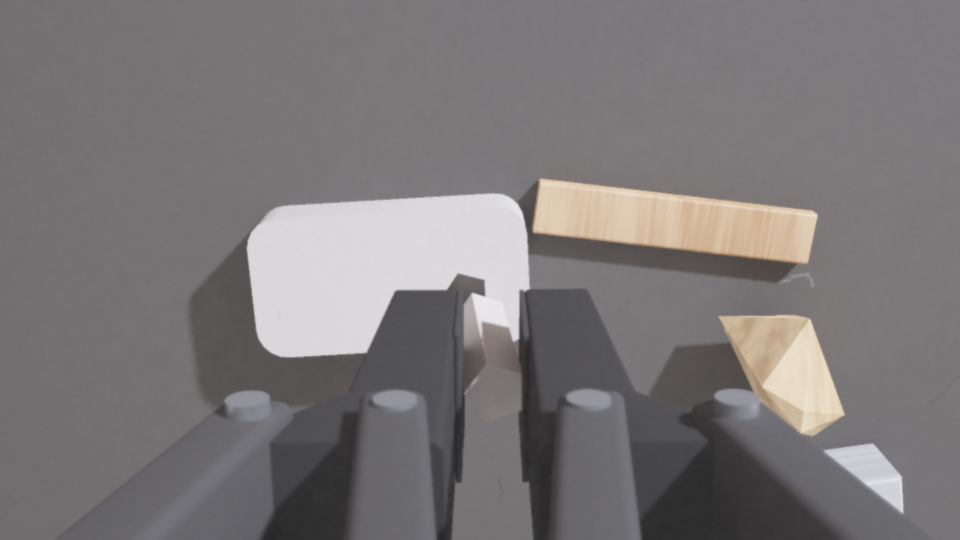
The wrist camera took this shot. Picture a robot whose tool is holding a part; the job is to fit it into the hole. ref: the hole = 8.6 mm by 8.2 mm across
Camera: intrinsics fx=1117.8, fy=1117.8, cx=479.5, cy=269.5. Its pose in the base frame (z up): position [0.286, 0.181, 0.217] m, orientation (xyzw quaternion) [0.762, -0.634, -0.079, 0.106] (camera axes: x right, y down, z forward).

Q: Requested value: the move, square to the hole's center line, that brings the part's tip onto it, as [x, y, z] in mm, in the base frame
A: [-4.8, 1.4, 0.0]
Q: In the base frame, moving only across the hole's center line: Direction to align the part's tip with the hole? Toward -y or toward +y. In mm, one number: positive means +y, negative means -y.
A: 1.4
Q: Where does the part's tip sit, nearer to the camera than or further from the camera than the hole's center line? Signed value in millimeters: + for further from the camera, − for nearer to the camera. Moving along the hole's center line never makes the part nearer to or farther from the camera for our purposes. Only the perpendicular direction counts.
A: -4.4
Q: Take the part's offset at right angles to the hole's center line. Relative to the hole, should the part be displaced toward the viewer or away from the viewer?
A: Away from the viewer
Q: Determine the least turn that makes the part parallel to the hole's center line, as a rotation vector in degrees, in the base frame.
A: [-3, -1, 0]
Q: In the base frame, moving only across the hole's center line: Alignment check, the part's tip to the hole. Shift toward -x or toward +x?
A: -x
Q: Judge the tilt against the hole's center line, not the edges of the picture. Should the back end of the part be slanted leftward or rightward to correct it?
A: It should be slanted leftward.
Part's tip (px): [480, 317]
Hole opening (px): [466, 294]
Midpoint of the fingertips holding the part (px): [491, 356]
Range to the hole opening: 21.3 cm
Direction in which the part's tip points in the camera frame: [-0.06, -0.25, 0.97]
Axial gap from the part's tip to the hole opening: 28.6 mm
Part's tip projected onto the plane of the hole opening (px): [478, 271]
